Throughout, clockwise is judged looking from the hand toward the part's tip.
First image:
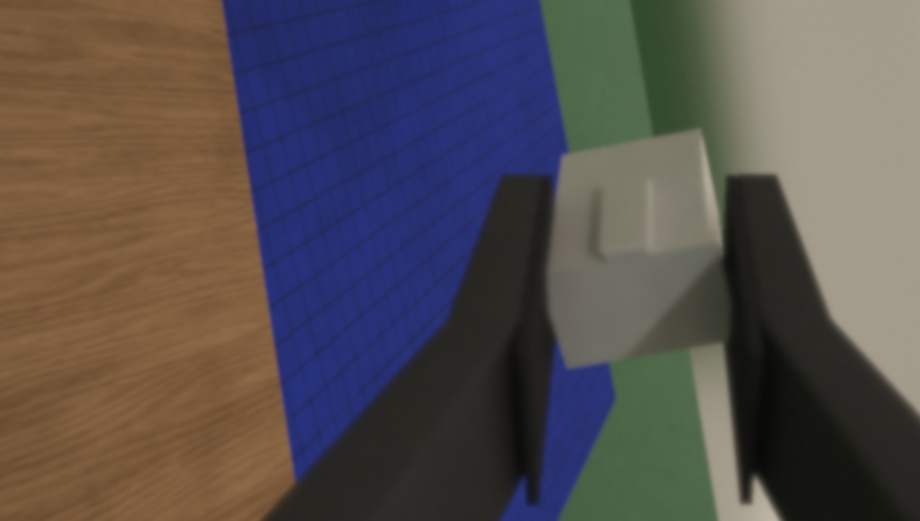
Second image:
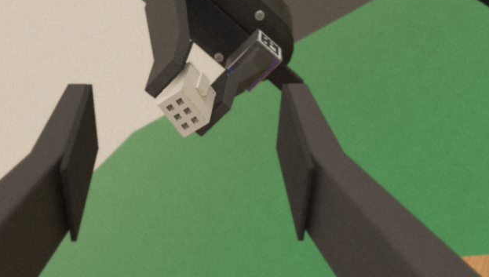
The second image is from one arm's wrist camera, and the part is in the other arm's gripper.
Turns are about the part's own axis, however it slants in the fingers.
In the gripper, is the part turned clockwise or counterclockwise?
Counterclockwise

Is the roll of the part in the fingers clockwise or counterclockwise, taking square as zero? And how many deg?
Counterclockwise, 12°

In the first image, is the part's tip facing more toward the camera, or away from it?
Away

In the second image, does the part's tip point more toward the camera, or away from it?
Toward
